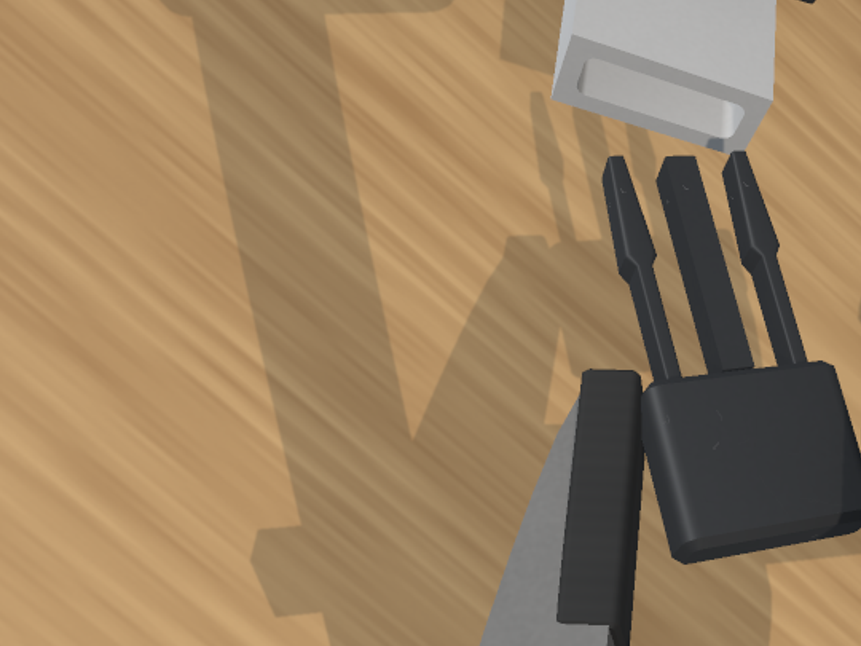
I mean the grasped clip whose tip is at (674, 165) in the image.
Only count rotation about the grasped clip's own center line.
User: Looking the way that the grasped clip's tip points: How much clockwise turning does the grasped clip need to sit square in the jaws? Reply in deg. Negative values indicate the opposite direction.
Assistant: -18
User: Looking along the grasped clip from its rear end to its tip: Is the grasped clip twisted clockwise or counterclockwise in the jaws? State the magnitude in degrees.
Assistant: 18° clockwise
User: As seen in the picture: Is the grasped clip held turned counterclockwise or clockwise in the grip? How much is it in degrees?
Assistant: 18° clockwise
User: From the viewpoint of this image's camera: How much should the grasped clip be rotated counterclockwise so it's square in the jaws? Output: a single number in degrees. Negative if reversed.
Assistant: 18
